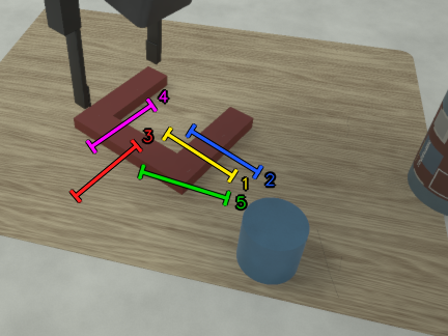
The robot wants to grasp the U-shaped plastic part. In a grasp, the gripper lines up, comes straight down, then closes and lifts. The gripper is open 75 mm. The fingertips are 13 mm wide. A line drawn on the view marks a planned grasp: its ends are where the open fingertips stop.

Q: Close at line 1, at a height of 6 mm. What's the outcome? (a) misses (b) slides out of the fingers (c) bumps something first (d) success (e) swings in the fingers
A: d
